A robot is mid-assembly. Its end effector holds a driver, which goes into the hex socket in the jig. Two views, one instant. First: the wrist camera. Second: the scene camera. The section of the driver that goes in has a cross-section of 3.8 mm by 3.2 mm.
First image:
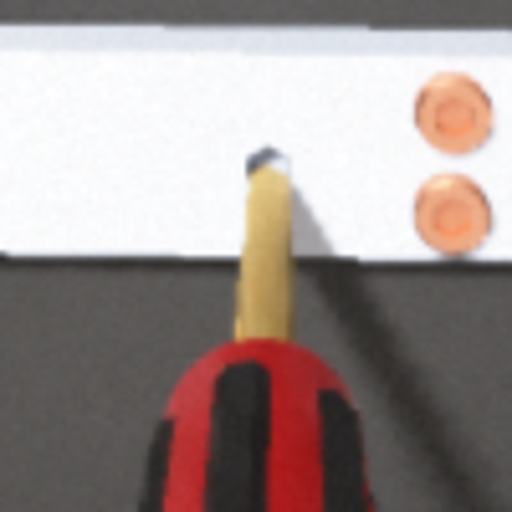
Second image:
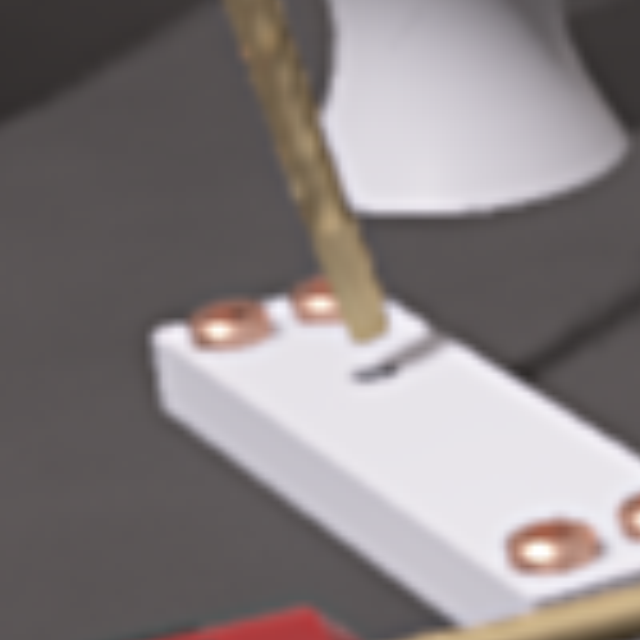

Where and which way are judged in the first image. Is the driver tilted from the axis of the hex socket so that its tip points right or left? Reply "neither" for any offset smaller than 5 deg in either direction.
neither
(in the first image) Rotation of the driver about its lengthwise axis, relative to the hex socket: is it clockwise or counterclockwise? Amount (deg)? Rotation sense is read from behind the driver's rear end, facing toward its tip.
Hard to tell from this view: somewhere between 9 deg clockwise and 19 deg counterclockwise. I'd look again from closer, or from another side.
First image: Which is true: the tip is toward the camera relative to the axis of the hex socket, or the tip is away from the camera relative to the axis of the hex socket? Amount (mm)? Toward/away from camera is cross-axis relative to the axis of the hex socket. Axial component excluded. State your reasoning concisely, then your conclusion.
The first image: tip at (268, 187), hex socket at (267, 169)
The second image: tip at (371, 334), hex socket at (374, 373)
Let g be the gap along the axis, d the offset away from the first image's camera, and s the offset to the right in the first image
s ≈ 0.0 mm
In the first image it looks 1.4 mm out along the axis: 0.39 g + 0.92 d = 1.4
In the second image it looks 3.0 mm out along the axis: 0.94 g + 0.15 d + 0.31 s = 3.0
Solving: g = 3.2 mm, d = 0.2 mm
Final answer: 0.2 mm away
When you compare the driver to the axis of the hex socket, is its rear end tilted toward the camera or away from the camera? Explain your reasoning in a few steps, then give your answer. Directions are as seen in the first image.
Tip at (268, 187)
50 mm back along its center line: (265, 337)
If it were straight, that would be at (287, 510)
The difference has a component of 164.3 px toward the camera
At about 14.88 px/mm, that's 164.3 / 14.88 = 11.0 mm
Its rear end leans asin(11.0 / 50) = 13° that way, so its tip points away from the camera
Final answer: Toward
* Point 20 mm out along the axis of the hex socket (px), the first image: (274, 277)
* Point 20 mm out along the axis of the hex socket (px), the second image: (342, 123)
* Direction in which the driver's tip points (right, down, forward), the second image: [0.24, 0.85, 0.48]
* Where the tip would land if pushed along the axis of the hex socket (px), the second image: (376, 373)
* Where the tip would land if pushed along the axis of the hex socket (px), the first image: (267, 171)
